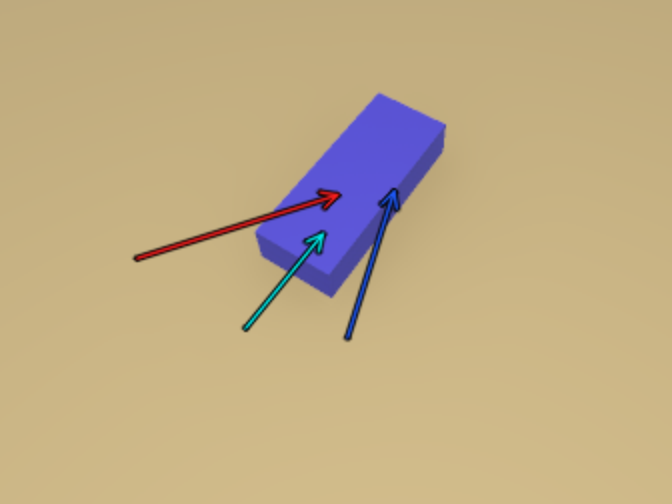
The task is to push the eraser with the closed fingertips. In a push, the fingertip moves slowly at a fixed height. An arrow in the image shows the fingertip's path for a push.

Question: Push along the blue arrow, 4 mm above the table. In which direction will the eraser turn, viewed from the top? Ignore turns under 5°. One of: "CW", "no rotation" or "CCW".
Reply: no rotation
